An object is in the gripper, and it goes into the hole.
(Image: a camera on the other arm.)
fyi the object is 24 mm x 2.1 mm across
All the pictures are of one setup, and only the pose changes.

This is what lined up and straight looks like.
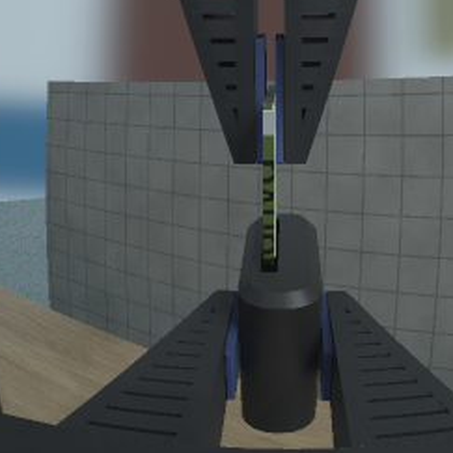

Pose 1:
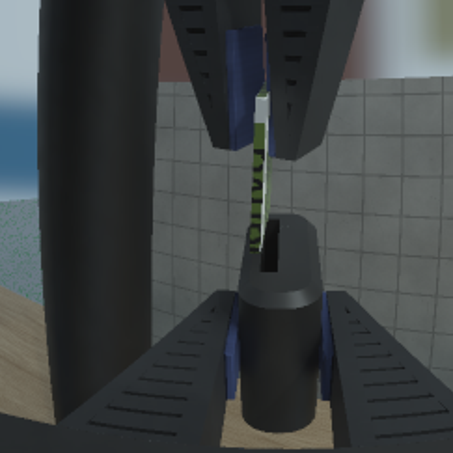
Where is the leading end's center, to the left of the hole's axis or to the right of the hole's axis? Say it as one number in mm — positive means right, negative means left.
-2

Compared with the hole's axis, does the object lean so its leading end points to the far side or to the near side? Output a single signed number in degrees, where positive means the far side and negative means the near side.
-1

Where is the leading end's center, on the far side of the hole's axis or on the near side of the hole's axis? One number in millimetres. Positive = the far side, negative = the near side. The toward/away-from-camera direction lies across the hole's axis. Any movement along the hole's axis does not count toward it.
1

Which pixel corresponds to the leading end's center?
[260, 229]

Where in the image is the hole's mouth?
[270, 243]

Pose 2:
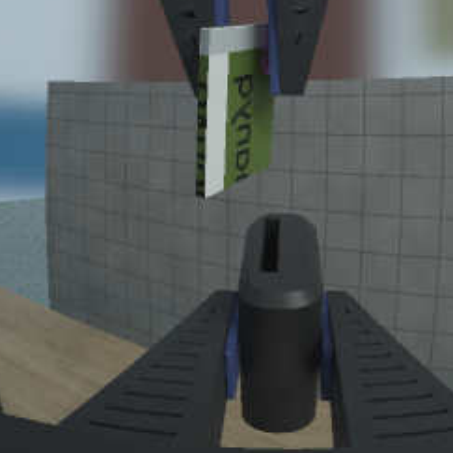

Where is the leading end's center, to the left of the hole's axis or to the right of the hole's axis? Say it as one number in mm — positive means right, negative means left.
-7

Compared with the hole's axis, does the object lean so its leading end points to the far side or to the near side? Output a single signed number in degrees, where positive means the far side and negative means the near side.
0

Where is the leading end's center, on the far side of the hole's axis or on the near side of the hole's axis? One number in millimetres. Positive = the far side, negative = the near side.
-3

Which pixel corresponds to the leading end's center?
[235, 180]

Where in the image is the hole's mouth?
[270, 243]
